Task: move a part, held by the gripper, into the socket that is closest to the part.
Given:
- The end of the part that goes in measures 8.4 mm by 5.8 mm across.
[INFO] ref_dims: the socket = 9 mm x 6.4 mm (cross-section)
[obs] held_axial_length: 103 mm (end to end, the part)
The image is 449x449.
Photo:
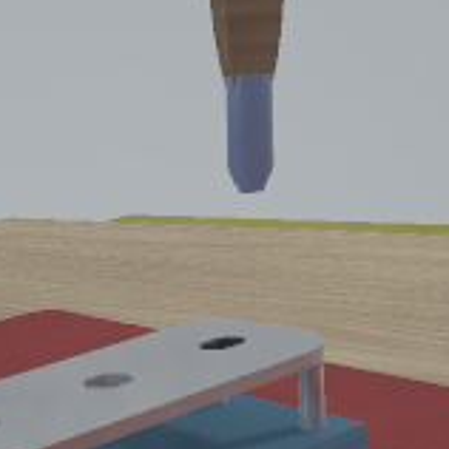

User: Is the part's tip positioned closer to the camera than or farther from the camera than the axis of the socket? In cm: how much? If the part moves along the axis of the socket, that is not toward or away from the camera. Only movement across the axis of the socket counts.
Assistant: closer, 0.49 cm

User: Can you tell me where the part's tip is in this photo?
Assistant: (251, 191)

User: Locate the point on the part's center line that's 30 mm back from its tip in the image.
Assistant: (247, 14)

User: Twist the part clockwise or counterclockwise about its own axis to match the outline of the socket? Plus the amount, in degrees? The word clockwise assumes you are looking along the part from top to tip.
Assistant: Unclear from this view: somewhere between 4 degrees clockwise and 24 degrees counterclockwise. I'd look again from closer, or from another side.

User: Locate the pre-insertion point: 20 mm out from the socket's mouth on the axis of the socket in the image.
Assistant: (213, 239)

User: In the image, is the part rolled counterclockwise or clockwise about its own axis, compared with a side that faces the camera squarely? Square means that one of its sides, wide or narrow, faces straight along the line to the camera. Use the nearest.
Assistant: counterclockwise

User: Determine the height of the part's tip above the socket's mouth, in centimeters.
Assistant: 2.88 cm

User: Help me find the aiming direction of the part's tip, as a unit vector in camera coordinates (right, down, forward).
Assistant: [0.06, 0.95, 0.30]

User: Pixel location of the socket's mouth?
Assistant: (222, 343)

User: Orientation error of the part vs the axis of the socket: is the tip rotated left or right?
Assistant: left

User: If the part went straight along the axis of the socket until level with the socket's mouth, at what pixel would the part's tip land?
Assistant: (262, 346)

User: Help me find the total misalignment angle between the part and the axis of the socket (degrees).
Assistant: 3 degrees
